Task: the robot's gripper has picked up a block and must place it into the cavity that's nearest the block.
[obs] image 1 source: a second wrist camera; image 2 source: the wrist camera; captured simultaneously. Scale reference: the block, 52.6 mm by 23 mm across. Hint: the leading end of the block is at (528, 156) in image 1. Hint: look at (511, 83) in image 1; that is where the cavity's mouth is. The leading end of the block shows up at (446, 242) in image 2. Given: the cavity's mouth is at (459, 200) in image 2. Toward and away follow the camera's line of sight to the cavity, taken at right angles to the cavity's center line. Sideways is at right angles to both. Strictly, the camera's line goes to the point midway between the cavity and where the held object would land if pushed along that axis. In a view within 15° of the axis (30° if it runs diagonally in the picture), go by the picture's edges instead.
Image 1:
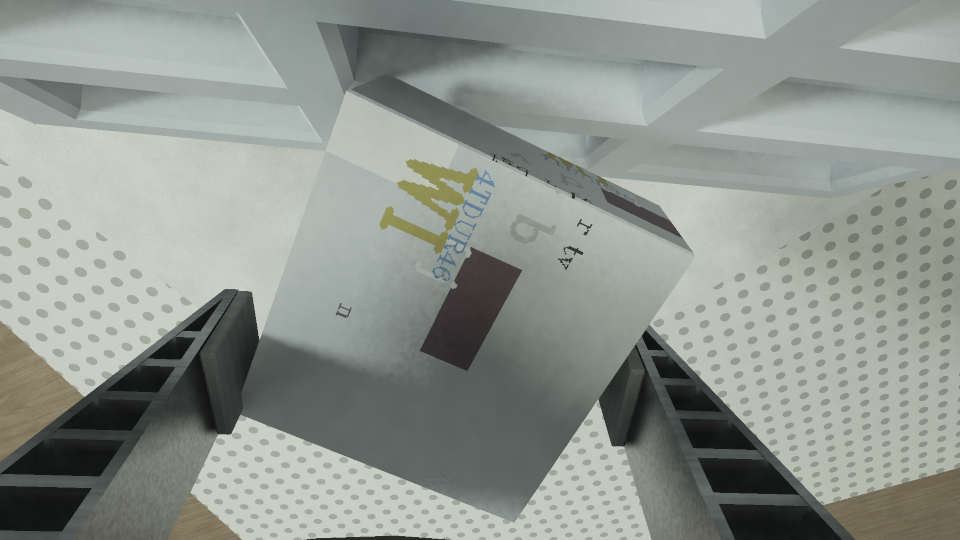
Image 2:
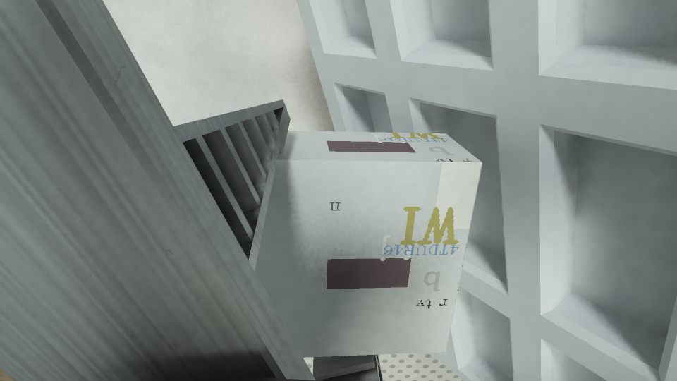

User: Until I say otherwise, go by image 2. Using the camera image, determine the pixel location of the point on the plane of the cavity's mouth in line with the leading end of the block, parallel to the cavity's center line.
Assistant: (482, 215)

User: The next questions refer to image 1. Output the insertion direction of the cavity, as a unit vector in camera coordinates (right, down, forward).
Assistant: [0.07, -1.00, 0.04]

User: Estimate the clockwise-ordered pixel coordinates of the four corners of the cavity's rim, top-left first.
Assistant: (333, 29), (705, 72), (641, 121), (353, 91)

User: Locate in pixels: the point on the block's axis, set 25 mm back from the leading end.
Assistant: (461, 287)

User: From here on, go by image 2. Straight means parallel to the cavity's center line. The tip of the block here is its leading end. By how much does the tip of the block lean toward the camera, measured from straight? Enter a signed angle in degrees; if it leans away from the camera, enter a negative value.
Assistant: 6°

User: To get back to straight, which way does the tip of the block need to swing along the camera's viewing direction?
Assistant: Away from the camera

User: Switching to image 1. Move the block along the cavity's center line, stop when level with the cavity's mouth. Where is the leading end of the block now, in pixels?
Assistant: (534, 67)

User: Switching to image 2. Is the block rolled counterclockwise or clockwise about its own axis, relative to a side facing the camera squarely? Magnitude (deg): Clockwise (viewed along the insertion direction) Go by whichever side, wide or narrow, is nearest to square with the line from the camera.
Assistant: 30° clockwise

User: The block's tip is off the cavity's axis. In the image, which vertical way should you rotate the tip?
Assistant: Up

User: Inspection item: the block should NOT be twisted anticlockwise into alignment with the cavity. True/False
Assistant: True

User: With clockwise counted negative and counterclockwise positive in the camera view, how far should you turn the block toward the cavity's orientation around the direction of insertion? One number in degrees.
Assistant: -3°

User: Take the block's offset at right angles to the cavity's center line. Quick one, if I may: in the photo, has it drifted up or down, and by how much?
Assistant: Down, 7 mm

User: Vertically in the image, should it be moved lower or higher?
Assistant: Higher

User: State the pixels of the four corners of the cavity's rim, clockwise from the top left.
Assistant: (413, 105), (489, 121), (502, 288), (440, 251)

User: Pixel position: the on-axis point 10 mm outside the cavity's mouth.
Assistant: (435, 217)

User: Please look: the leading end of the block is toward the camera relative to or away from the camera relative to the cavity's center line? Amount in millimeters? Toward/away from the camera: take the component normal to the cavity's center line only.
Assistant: 4 mm toward

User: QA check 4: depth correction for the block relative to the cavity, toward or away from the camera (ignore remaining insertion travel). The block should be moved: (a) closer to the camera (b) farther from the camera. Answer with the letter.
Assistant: b
